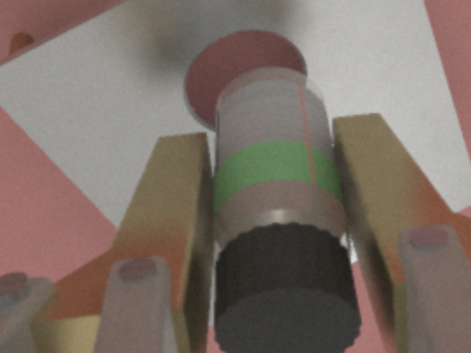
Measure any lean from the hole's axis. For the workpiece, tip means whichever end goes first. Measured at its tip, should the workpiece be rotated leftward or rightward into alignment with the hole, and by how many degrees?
Leftward, 11°
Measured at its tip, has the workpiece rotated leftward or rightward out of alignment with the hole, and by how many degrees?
Rightward, 11°
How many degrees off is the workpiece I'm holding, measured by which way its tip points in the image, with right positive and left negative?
11°
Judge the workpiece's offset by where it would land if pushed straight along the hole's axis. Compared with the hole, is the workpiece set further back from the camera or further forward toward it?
Further back
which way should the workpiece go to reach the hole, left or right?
left
